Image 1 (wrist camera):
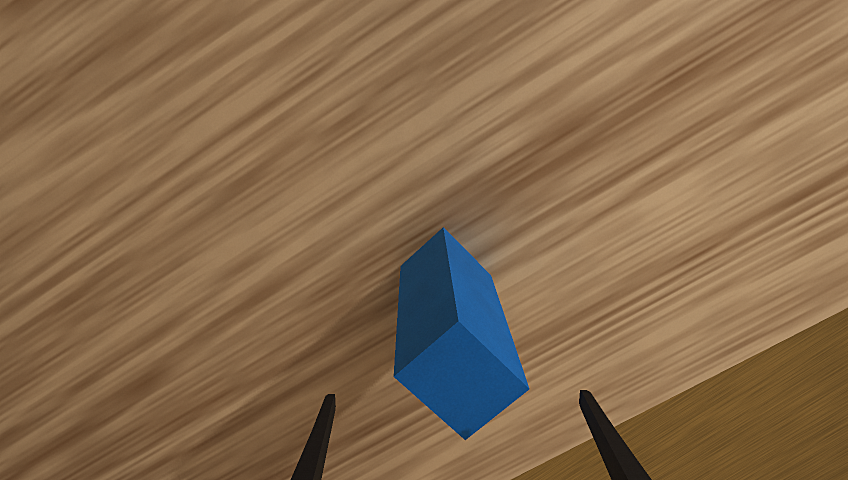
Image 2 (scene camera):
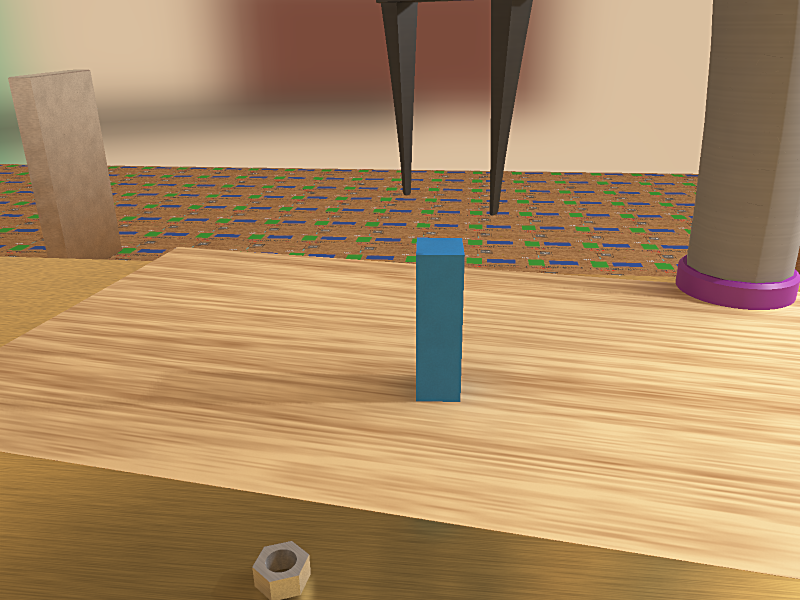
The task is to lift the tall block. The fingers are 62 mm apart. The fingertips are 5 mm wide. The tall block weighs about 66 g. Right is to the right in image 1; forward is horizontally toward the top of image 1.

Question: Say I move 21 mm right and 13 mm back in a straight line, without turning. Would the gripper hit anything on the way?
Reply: No.
